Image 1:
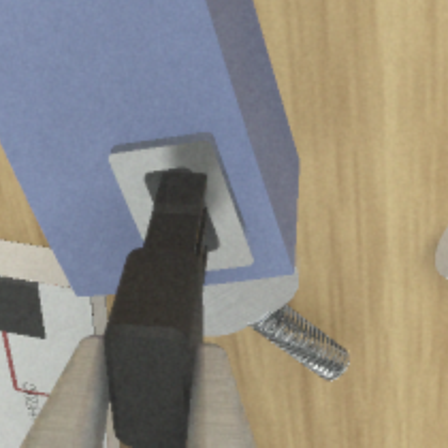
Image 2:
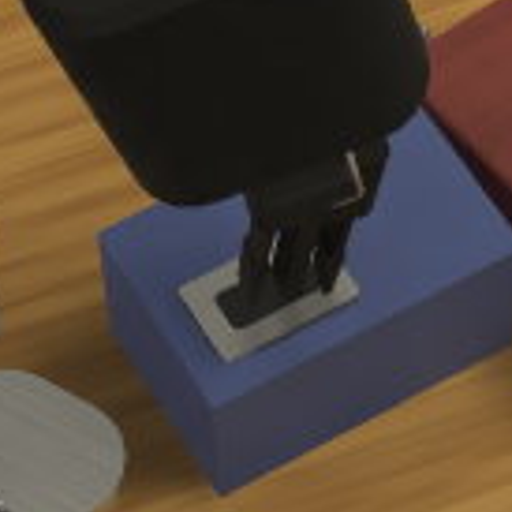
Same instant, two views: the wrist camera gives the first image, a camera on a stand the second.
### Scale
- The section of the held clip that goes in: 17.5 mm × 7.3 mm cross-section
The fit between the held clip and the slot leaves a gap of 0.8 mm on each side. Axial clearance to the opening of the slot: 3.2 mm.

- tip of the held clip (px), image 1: [186, 213]
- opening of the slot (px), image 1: [182, 212]
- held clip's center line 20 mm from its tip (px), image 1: [172, 282]
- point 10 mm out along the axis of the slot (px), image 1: [174, 251]
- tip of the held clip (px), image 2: [284, 283]
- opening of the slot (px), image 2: [269, 291]
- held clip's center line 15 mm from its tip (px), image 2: [297, 238]
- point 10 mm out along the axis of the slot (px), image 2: [267, 261]
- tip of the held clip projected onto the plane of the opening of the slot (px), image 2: [284, 292]
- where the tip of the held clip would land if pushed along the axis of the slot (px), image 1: [188, 201]
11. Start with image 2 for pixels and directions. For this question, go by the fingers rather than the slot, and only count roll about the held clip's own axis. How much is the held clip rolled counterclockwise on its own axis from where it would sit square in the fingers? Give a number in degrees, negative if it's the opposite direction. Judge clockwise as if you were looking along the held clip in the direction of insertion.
0.0
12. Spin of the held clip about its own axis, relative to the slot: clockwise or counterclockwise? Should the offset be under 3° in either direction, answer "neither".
clockwise
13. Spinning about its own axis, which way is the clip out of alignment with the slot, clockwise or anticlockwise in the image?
It's out clockwise.
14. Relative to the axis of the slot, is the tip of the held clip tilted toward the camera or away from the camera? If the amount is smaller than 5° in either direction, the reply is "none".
none
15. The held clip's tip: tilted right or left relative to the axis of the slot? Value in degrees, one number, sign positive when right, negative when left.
-9.4
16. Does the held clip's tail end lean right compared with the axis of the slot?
yes
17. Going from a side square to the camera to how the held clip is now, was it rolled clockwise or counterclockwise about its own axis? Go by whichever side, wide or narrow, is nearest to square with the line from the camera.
counterclockwise
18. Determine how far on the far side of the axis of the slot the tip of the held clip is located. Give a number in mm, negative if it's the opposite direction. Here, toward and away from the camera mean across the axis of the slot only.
-0.5
